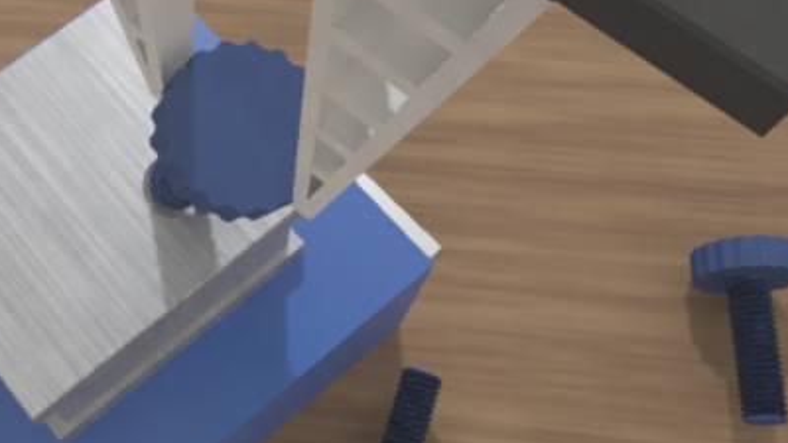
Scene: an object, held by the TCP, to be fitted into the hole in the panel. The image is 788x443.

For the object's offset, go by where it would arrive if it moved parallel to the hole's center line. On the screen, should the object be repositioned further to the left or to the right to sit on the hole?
It should be repositioned further to the right.

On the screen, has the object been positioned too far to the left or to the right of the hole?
It has been positioned too far to the left.

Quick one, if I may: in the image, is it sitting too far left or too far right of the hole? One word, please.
left

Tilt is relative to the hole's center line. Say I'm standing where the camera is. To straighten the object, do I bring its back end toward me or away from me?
Away

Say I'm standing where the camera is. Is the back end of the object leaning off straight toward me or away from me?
Toward

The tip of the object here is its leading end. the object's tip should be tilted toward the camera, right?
yes

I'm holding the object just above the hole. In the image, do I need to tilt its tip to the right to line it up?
Yes

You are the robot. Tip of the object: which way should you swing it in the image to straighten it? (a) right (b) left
a

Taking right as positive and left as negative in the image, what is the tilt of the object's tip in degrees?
-15.5°
